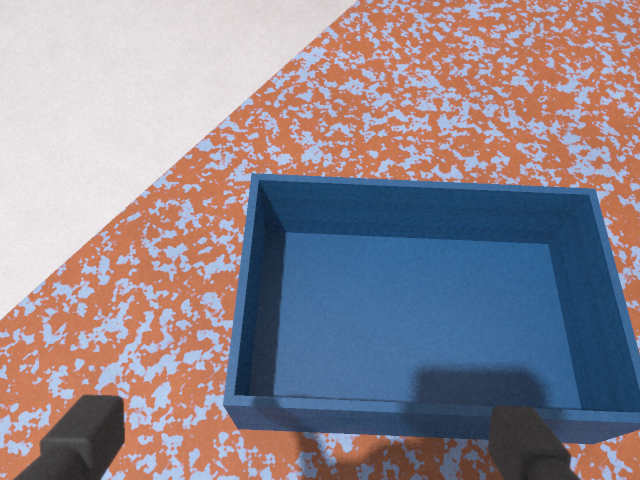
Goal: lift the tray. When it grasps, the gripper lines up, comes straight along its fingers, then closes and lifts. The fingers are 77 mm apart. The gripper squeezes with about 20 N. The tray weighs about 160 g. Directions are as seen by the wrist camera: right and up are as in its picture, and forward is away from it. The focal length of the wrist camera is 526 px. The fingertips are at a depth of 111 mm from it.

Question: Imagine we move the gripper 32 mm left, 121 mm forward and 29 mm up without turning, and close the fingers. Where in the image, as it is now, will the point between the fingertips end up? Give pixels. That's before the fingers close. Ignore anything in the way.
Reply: (240, 261)

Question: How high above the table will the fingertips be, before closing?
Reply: 61 mm

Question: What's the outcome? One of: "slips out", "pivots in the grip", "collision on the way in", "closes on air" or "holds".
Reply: closes on air
